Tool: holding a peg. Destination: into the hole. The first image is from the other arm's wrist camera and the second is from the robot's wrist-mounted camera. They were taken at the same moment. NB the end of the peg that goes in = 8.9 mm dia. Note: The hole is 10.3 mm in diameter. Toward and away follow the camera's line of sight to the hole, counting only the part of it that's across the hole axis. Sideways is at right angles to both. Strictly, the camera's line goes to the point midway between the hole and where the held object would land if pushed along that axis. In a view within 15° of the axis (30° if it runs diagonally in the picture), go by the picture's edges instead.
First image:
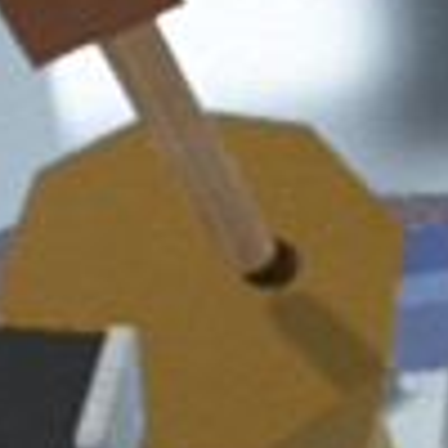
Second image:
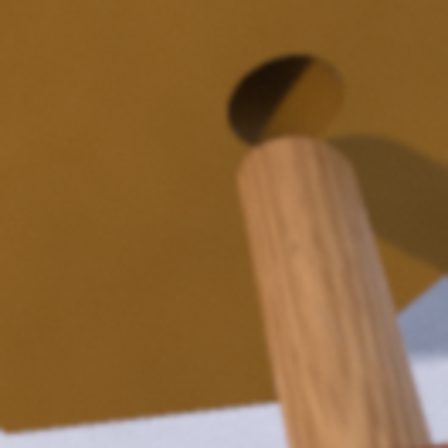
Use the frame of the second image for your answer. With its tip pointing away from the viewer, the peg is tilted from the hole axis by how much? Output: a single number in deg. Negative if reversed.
15

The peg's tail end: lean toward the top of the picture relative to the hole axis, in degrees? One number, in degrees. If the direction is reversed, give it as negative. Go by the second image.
-14

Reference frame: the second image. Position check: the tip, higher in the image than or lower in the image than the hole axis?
Lower
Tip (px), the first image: (248, 251)
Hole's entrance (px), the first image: (269, 263)
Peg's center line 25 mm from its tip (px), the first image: (188, 145)
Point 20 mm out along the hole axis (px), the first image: (270, 193)
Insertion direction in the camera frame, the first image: [-0.12, 0.56, 0.82]
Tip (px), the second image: (295, 180)
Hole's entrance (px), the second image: (285, 102)
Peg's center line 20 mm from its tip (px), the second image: (325, 304)
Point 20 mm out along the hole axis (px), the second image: (411, 221)
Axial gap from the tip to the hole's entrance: 7.8 mm
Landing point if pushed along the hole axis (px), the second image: (251, 136)
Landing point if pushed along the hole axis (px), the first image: (249, 276)
